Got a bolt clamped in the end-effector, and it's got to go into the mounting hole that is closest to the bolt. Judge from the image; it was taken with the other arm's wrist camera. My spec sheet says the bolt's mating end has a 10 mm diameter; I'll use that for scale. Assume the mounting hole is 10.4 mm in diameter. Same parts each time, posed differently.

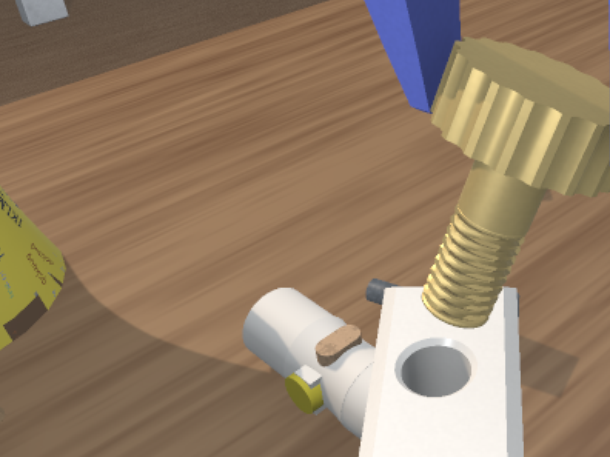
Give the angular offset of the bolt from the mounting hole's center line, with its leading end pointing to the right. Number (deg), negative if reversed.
-21
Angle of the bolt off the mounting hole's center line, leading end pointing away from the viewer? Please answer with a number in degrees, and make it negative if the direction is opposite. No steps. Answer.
-8
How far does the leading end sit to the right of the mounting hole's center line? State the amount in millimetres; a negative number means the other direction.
3.0
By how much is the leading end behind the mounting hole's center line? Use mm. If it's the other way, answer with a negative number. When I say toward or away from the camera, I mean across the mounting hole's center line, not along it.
-1.5
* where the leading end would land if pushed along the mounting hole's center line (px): [456, 372]

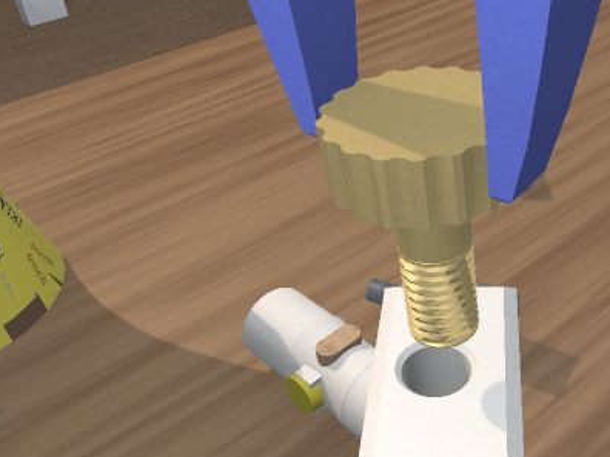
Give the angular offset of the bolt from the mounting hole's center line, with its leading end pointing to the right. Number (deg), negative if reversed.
3
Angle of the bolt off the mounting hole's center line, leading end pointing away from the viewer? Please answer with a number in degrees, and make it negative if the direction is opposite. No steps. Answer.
-2
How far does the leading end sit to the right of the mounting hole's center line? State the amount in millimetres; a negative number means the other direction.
1.5
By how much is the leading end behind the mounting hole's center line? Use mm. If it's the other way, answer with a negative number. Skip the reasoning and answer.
-0.2
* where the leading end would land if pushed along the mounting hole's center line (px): [446, 367]

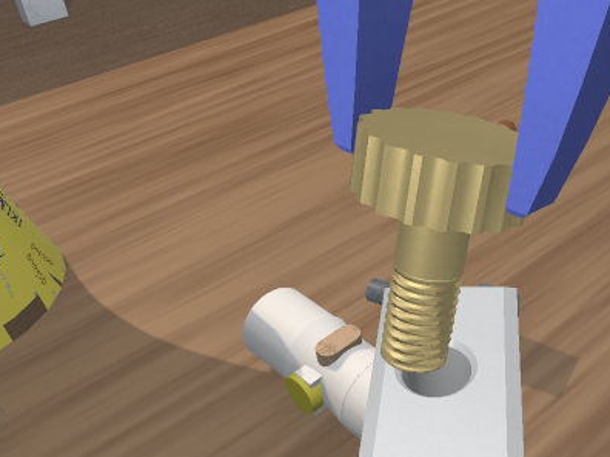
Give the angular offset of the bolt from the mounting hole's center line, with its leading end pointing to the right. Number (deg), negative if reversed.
-12
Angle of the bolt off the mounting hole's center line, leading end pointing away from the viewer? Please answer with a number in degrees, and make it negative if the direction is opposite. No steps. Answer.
-13
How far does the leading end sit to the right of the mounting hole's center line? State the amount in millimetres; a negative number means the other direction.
-3.2
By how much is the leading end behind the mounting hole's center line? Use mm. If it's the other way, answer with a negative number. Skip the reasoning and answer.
0.4
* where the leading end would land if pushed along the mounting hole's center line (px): [414, 366]

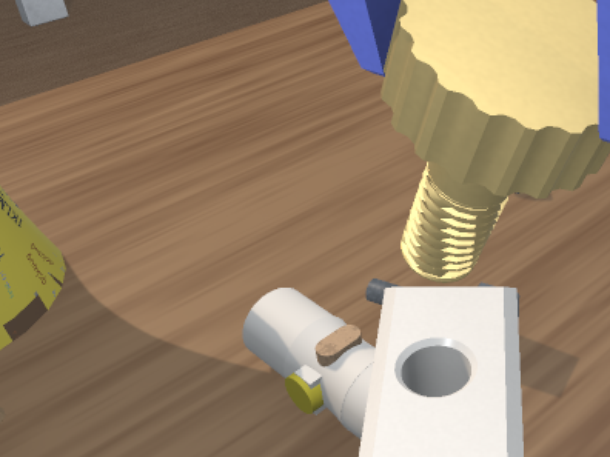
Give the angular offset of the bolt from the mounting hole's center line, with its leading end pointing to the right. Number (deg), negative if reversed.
-16
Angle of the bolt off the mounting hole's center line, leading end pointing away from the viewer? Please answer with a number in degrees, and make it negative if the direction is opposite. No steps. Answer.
15
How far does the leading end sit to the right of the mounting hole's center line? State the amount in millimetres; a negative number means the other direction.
1.1
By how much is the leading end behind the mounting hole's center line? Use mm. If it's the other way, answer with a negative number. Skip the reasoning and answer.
-3.7
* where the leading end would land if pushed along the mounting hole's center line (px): [444, 384]

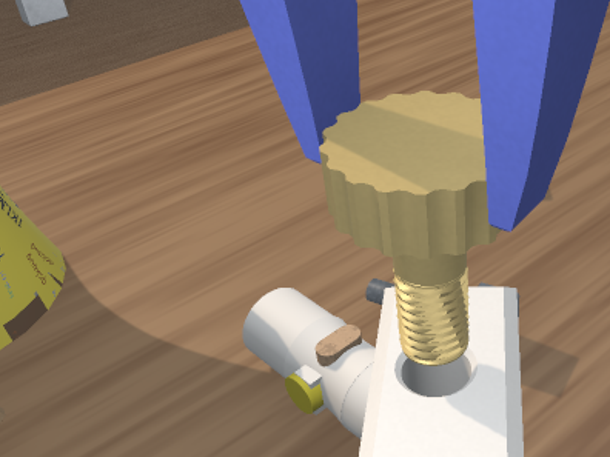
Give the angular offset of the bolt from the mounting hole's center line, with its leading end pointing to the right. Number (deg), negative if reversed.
0
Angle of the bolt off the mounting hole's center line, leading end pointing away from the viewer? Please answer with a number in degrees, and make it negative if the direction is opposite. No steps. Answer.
0
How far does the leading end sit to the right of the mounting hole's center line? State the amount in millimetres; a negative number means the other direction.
0.0
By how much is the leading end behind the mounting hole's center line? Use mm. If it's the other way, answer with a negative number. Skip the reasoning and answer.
0.0
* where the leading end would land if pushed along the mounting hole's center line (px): [436, 366]

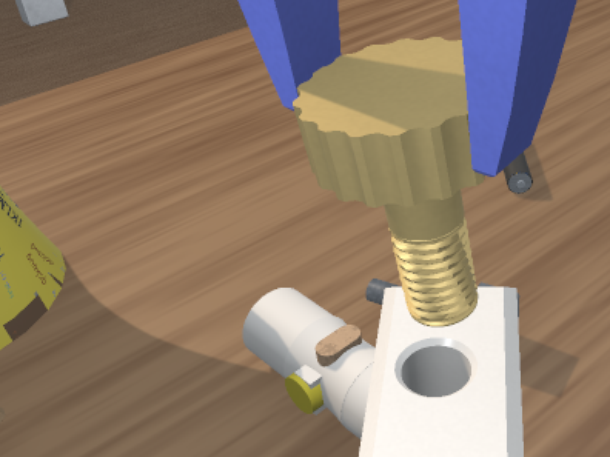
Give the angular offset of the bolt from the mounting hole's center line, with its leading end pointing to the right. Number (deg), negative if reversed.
6
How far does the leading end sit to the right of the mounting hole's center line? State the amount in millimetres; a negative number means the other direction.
1.5
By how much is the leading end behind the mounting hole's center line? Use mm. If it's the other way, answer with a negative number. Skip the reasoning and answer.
0.1
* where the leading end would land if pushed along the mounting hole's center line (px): [446, 365]

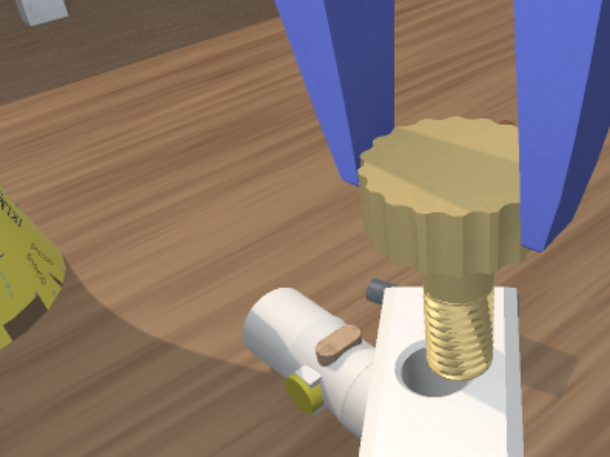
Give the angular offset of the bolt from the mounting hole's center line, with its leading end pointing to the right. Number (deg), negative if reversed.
-1
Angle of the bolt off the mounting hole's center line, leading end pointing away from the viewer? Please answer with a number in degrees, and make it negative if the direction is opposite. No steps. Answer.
-1
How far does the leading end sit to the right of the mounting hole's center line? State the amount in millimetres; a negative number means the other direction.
3.5
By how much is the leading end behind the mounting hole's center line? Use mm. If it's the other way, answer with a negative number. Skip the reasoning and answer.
1.1
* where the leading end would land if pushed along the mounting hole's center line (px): [459, 360]

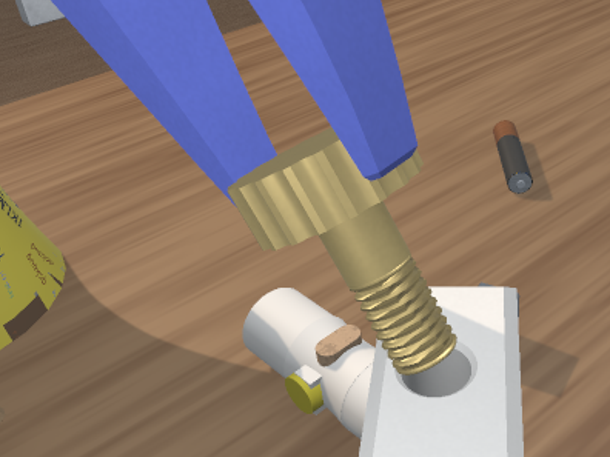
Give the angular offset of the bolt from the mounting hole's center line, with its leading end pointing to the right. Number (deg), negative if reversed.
24
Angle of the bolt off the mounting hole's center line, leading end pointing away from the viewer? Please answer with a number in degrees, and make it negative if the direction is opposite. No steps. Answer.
-21
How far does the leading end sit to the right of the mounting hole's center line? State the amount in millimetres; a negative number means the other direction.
-1.1
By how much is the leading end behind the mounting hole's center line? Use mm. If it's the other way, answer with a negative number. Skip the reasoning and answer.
-1.4
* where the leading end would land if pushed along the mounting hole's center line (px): [428, 374]
